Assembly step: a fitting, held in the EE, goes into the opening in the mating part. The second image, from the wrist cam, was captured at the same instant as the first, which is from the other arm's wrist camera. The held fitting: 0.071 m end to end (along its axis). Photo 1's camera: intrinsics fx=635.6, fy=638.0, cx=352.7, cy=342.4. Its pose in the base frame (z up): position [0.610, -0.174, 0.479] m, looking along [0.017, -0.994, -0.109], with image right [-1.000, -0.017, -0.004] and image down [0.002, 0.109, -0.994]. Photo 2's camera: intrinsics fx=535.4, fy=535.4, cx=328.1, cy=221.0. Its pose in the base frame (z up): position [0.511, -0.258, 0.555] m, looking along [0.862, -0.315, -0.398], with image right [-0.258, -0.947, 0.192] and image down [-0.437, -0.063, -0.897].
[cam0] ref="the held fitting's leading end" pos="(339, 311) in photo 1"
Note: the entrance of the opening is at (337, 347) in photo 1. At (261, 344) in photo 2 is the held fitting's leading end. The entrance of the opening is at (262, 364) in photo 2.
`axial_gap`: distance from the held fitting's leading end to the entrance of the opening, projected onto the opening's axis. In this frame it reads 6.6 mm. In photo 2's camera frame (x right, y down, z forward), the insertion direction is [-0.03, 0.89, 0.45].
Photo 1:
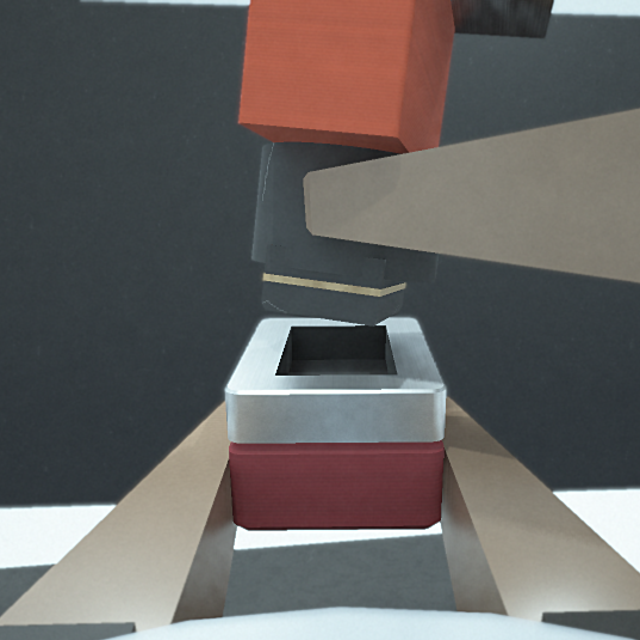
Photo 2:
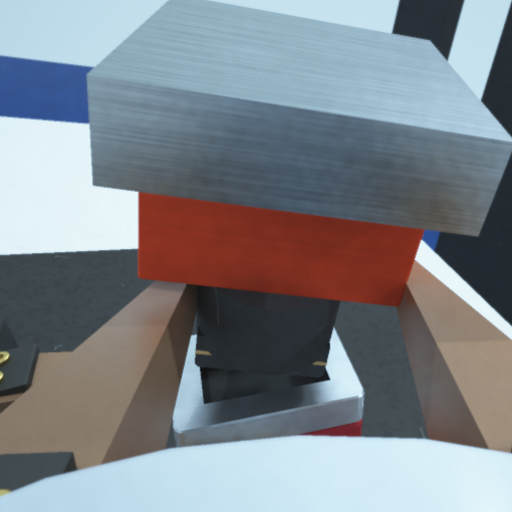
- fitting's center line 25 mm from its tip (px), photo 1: (356, 164)
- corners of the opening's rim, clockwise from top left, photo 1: (291, 326), (386, 325), (397, 374), (274, 375)
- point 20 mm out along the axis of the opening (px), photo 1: (336, 233)
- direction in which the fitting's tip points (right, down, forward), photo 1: [-0.12, 0.98, 0.15]
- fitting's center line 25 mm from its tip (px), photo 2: (274, 263)
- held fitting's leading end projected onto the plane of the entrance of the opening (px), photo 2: (262, 365)
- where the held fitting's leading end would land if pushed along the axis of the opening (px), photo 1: (339, 347)

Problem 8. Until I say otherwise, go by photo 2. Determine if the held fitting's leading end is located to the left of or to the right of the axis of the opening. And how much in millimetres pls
0 mm

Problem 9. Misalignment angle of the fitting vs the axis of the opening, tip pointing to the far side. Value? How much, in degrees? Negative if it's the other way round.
6

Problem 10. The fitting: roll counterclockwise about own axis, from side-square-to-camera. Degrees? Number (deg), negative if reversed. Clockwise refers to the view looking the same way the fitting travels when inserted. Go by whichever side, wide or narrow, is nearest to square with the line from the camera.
3

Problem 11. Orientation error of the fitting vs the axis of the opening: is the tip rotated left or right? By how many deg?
8° left

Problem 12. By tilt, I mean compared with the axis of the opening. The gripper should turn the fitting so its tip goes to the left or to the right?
So the tip goes to the right.

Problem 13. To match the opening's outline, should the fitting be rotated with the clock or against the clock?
against

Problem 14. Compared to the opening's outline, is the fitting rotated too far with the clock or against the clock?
with

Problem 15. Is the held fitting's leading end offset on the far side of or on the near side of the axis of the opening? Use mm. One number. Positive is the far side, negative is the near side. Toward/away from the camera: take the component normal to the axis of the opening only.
0

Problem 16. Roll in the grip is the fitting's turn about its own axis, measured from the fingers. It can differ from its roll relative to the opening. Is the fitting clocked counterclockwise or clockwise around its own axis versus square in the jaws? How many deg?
0°

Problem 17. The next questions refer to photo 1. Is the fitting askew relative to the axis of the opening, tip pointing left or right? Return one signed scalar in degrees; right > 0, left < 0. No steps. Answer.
-7

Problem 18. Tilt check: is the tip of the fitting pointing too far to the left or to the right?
left

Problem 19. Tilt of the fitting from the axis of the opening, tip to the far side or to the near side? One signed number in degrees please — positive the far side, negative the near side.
-7

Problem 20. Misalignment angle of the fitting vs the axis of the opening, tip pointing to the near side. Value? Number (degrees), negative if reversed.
7
